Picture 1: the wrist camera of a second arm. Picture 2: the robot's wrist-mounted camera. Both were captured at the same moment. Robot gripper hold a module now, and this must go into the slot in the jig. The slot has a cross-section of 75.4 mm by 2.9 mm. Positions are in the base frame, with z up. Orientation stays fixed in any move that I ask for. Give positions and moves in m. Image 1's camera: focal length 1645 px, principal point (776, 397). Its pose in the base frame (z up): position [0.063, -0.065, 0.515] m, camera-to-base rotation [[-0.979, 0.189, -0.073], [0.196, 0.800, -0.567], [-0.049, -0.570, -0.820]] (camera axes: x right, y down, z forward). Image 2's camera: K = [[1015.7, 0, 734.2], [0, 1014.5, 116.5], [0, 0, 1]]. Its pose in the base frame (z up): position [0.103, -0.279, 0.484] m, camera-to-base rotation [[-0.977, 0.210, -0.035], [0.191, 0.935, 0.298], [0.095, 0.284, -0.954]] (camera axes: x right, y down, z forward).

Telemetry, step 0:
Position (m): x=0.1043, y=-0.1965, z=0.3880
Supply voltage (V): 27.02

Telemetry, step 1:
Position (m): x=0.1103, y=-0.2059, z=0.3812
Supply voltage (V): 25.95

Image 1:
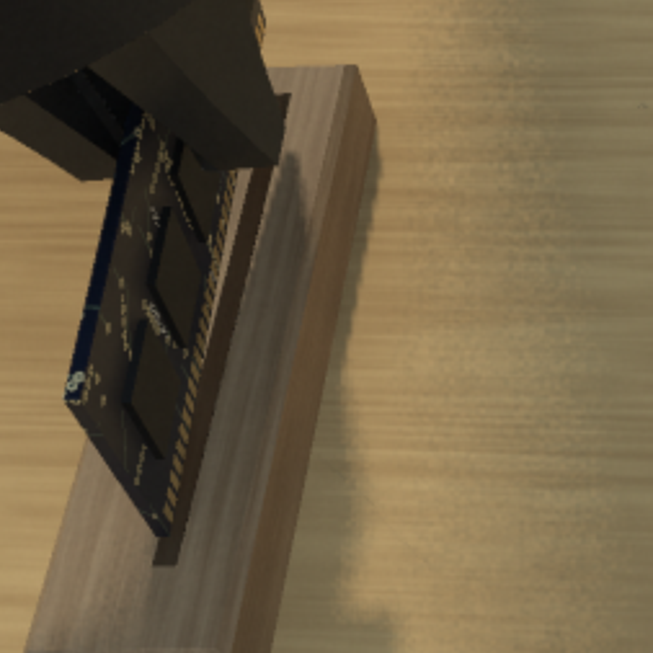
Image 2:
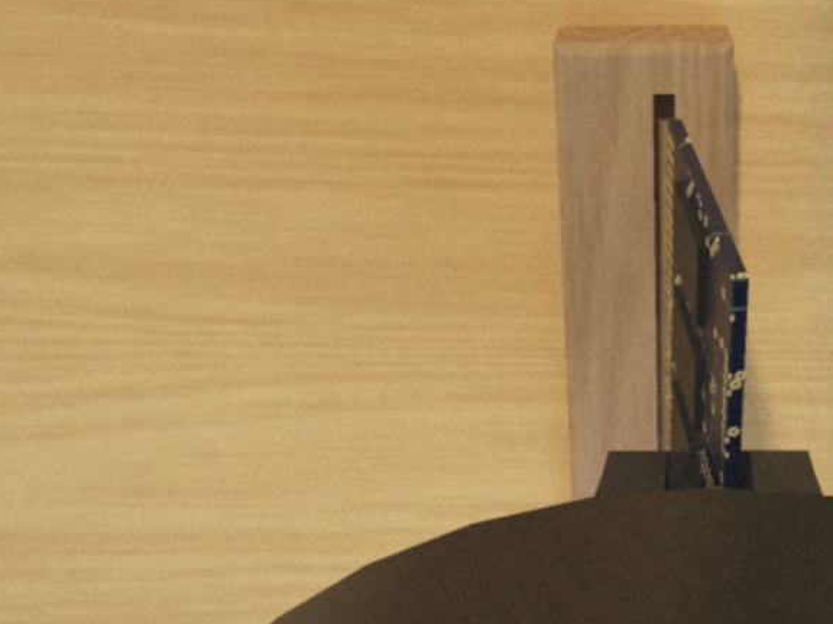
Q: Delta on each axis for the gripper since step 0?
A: x=0.0060, y=-0.0094, z=-0.0068
